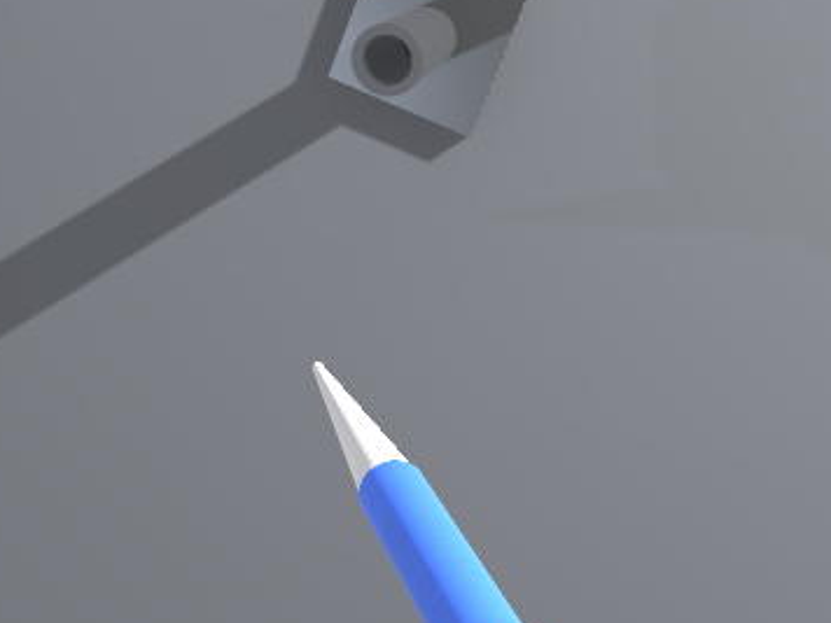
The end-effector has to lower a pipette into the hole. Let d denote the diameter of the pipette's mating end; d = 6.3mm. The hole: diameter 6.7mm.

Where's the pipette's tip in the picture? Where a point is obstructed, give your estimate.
[317, 366]

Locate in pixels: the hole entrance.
[387, 60]

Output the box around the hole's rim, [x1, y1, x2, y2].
[361, 34, 412, 85]

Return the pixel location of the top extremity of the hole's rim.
[385, 34]

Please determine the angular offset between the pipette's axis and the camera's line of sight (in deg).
19°

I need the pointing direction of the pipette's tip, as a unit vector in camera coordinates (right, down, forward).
[-0.37, -0.31, 0.87]

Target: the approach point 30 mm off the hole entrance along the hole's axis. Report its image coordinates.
[355, 78]

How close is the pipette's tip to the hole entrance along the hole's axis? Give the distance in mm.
Can't tell exactly when looking along the axis: roughly 18 to 42 mm. A look from the side would help.

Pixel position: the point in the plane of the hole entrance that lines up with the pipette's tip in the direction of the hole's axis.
[344, 325]

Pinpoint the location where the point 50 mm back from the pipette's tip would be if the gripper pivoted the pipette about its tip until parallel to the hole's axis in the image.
[234, 492]

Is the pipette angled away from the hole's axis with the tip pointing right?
No

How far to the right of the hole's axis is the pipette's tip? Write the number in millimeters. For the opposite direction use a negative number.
-7.9

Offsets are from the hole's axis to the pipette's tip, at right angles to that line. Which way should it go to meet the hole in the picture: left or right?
Right

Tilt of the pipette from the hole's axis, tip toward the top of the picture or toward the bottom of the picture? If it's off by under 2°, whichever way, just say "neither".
Up

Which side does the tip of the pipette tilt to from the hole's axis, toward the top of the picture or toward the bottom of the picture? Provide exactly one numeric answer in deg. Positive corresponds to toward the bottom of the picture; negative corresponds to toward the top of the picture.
-3

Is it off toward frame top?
No

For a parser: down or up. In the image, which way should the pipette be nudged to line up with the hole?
up
